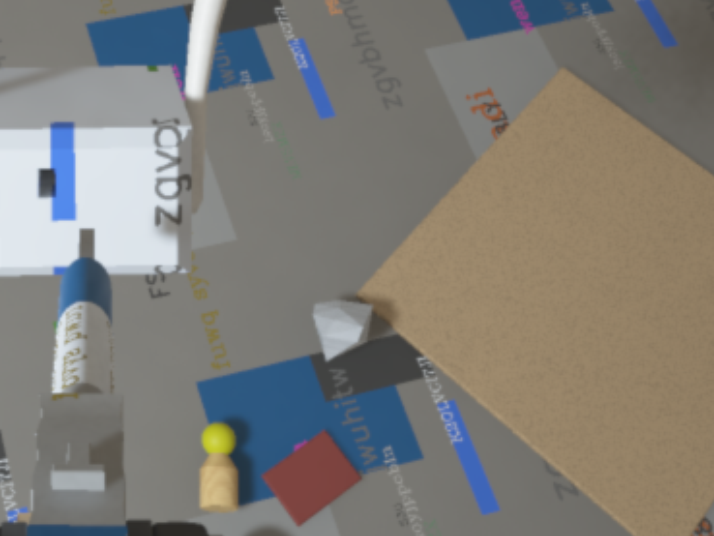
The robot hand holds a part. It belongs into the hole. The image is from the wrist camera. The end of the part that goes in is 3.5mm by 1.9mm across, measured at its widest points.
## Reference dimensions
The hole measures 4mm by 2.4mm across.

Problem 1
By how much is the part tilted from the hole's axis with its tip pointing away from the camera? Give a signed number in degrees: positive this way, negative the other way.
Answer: -1
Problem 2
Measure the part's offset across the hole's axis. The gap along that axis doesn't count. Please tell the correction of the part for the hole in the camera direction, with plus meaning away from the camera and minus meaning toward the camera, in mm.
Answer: -3.6 mm
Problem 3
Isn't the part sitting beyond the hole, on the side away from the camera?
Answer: Yes
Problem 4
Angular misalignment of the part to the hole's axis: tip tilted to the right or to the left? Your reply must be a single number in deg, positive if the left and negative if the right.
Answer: -1
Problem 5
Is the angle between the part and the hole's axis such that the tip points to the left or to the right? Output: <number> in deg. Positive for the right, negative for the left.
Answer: +1
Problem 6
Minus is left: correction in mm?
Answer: -5.3 mm
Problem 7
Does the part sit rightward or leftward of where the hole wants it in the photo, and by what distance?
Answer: Rightward, 5.3 mm
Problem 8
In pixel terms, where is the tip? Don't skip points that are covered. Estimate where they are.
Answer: (87, 240)
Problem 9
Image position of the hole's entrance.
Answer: (46, 183)
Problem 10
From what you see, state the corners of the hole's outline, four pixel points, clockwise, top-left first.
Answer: (37, 168), (55, 168), (56, 197), (38, 198)
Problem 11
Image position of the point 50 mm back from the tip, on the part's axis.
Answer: (80, 483)
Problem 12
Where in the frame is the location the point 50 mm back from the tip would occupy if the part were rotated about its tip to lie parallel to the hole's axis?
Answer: (92, 475)
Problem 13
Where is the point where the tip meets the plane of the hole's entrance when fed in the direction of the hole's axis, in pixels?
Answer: (86, 210)
